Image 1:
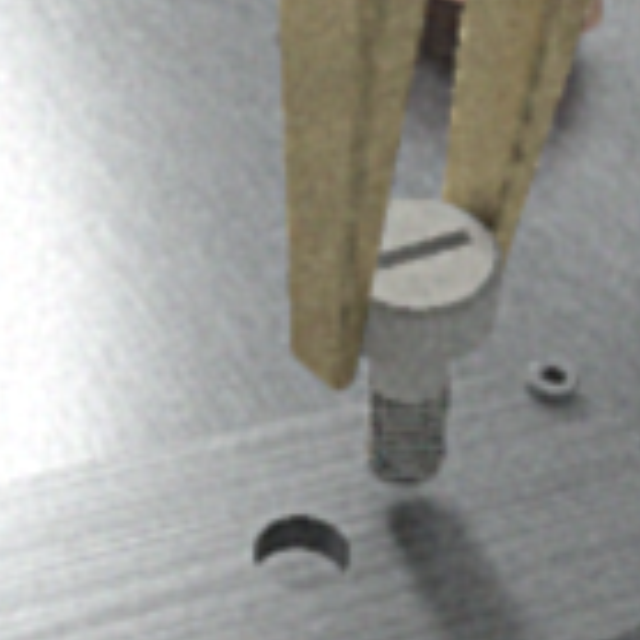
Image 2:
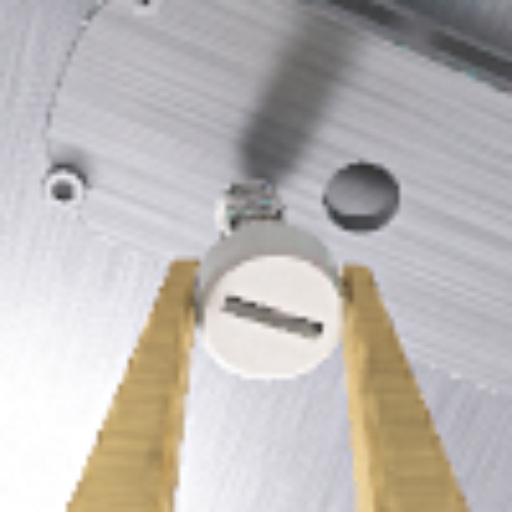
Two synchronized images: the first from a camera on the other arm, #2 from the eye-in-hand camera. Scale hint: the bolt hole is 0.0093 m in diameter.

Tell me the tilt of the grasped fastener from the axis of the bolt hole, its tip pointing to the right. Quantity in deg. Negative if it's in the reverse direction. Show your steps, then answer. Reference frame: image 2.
Tip at (249, 208)
20 mm back along its center line: (265, 283)
If it were straight, that would be at (245, 287)
The difference has a component of 20.6 px to the right
At about 9.61 px/mm, that's 20.6 / 9.61 = 2.1 mm
Its back end leans asin(2.1 / 20) = 6° that way, so its tip points to the left
Answer: -6
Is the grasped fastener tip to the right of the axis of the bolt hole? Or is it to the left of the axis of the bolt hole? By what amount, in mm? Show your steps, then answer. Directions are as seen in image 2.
Tip at (249, 208), bolt hole at (361, 198)
Gap along the axis ≈ 3.5 mm
Pushed straight in, it lands at (249, 196)
Its miss has a component of 112.1 px to the left
Scale that way ≈ 8.3 px/mm
Offset = 112.1 / 8.3 = 13.5 mm
Answer: 13.5 mm left
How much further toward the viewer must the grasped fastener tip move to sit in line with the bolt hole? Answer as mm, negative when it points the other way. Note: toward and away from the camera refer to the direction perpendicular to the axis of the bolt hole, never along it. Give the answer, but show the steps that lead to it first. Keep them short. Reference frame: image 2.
Image 2: tip at (249, 208), bolt hole at (361, 198)
Image 1: tip at (403, 458), bolt hole at (301, 551)
Let g be the gap along the axis, d the offset away from image 2's camera, and s the offset to the right in image 2
s ≈ -13.5 mm
In image 2 it looks -0.8 mm out along the axis: 0.41 g + 0.91 d + 0.1 s = -0.8
In image 1 it looks 9.8 mm out along the axis: 0.67 g + 0.45 d - 0.59 s = 9.8
Solving: g = 3.3 mm, d = -0.9 mm
Answer: -0.9
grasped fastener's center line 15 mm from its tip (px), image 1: (409, 352)
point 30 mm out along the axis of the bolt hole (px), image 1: (323, 309)
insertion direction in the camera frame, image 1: [-0.09, 0.75, 0.65]
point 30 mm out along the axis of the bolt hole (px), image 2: (379, 319)
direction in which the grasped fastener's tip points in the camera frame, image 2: [-0.09, -0.37, 0.92]
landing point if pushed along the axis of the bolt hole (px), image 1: (400, 483)
